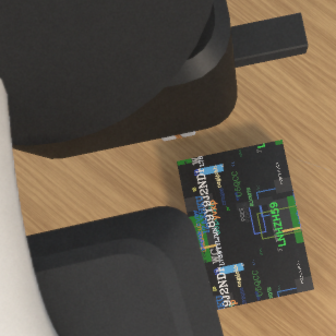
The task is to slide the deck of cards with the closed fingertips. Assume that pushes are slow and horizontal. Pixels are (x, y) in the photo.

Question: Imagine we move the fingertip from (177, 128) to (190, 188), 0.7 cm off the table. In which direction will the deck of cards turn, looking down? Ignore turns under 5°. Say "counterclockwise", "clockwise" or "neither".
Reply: counterclockwise
